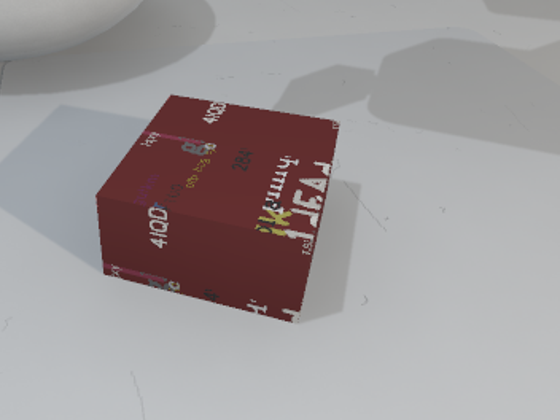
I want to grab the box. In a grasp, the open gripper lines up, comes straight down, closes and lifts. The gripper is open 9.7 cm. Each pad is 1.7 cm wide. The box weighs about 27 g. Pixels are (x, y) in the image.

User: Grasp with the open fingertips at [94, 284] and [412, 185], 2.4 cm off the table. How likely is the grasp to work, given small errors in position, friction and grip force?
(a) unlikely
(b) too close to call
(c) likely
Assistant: a
